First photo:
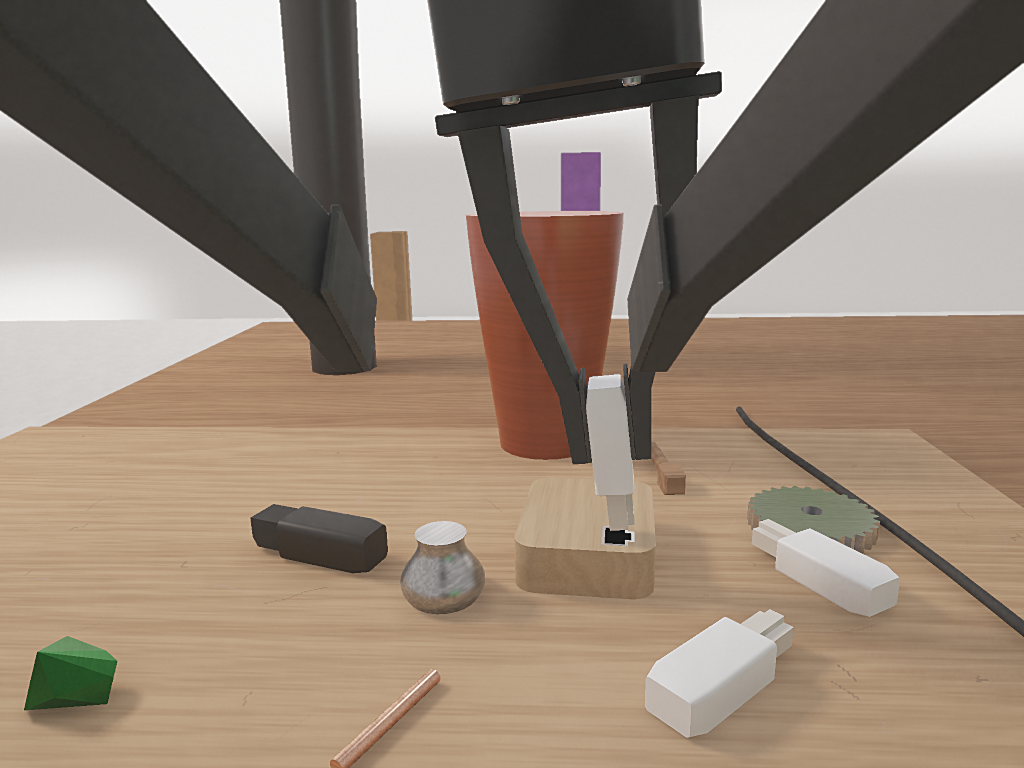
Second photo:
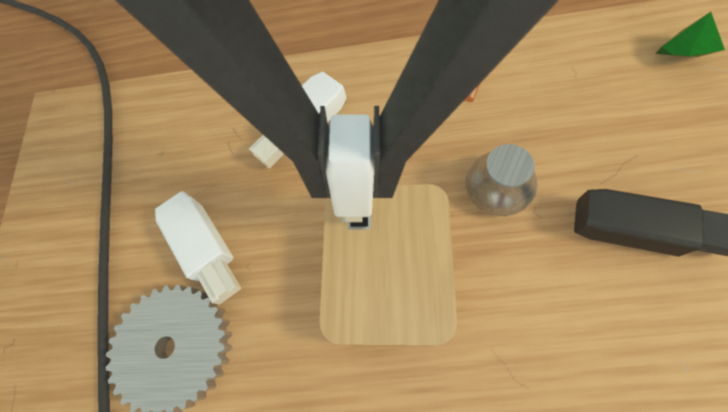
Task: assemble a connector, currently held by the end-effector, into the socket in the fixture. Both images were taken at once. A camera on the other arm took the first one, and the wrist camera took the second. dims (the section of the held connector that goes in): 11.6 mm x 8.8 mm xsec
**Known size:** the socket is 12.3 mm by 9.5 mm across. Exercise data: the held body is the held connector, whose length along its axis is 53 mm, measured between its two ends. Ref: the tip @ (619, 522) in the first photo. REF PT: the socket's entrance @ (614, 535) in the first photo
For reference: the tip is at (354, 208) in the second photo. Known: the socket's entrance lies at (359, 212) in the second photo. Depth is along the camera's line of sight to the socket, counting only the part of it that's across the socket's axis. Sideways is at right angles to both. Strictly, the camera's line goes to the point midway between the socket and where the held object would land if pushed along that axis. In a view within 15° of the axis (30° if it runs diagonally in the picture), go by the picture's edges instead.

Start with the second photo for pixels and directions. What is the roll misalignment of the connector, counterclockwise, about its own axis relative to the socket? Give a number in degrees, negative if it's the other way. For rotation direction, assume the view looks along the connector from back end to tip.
1
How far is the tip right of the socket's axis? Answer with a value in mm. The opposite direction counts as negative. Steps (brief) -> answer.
Tip at (354, 208), socket at (359, 212)
Gap along the axis ≈ 5.3 mm
Pushed straight in, it lands at (355, 212)
Its miss has a component of 3.3 px left
Scale that way ≈ 2.43 px/mm
Offset = 3.3 / 2.43 = 1.4 mm
=> -1.4
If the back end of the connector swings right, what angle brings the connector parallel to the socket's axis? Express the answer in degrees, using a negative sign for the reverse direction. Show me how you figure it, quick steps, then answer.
Tip at (354, 208)
50 mm back along its center line: (350, 144)
If it were straight, that would be at (329, 148)
The difference has a component of 20.7 px right
At about 3.55 px/mm, that's 20.7 / 3.55 = 5.8 mm
Its back end leans asin(5.8 / 50) = 7° that way, so its tip points left
=> -7
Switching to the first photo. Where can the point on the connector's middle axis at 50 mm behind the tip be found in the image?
(605, 391)
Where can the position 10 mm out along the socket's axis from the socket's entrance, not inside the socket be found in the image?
(615, 510)
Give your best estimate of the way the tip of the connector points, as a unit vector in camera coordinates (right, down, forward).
[0.13, 0.95, 0.27]
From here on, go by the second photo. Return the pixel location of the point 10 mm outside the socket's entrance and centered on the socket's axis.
(356, 204)
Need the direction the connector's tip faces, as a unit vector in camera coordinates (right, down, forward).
[0.00, 0.37, 0.93]
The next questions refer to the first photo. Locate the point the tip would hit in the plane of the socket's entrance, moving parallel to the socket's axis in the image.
(619, 536)
